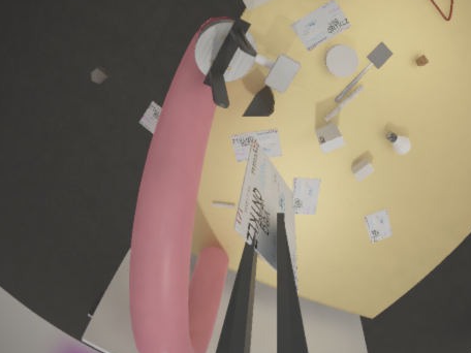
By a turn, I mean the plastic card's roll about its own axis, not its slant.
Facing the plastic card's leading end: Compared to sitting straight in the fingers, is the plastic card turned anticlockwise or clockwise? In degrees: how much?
Clockwise, 31 degrees
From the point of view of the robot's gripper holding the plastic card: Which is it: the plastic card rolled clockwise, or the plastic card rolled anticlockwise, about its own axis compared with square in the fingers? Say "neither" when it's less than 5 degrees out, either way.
Anticlockwise
